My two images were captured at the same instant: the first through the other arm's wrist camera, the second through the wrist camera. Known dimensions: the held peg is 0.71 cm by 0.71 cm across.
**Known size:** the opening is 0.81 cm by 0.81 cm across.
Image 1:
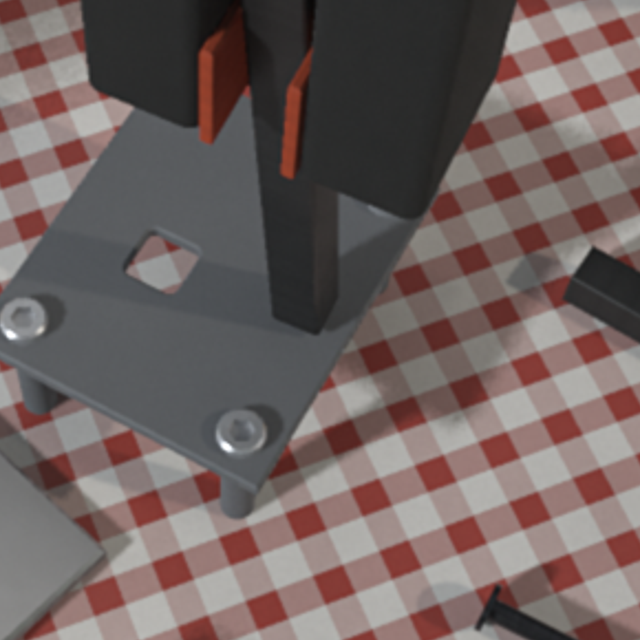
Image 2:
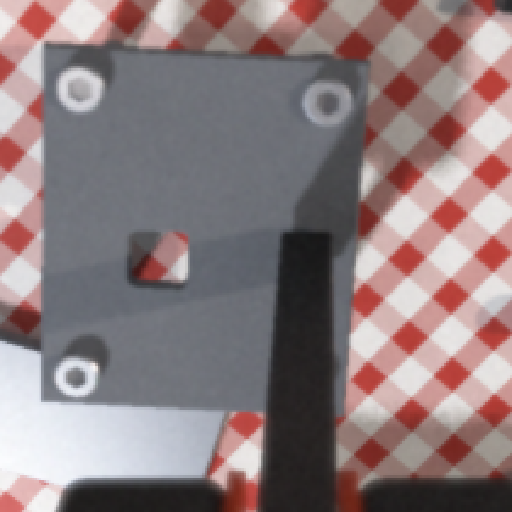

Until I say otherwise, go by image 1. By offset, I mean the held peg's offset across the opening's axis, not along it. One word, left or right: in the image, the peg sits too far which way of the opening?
right

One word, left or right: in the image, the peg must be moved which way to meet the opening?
left

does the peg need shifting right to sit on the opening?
no

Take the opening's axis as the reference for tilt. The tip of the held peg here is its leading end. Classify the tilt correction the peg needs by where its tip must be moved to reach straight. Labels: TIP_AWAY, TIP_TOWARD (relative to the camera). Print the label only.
TIP_TOWARD

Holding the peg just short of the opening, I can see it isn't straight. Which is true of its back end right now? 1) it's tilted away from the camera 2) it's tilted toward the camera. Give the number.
2

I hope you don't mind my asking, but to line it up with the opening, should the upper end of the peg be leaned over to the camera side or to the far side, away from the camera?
Far side

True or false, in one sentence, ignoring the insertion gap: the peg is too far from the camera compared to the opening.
False, it is not too far from the camera.

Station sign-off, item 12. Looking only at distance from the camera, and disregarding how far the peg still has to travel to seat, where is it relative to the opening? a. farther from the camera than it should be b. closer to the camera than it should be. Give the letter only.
b

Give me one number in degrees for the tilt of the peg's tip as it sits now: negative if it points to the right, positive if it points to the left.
-4.4°
